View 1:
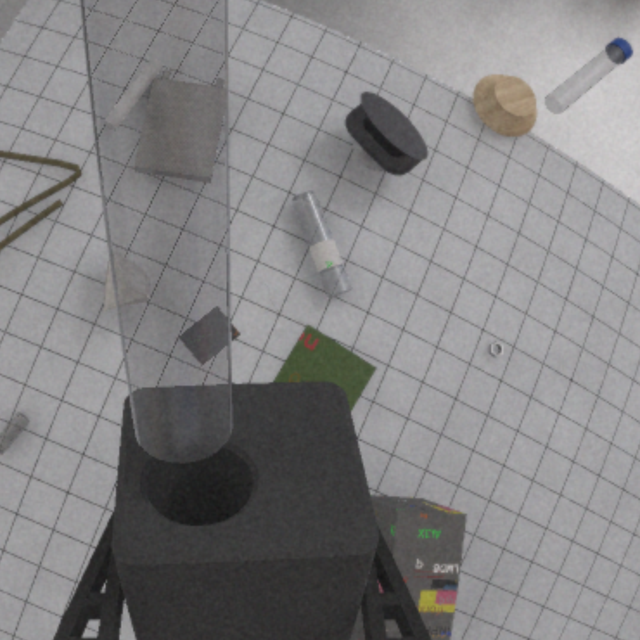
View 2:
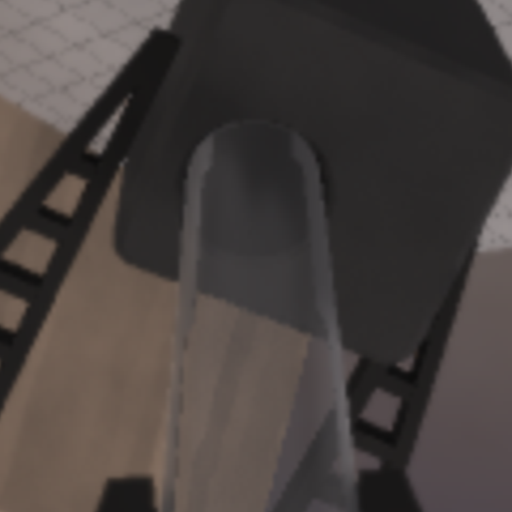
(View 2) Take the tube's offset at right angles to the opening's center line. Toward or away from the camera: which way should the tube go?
Away from the camera
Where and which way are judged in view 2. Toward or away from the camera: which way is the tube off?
Toward the camera
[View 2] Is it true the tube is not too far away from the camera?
Yes
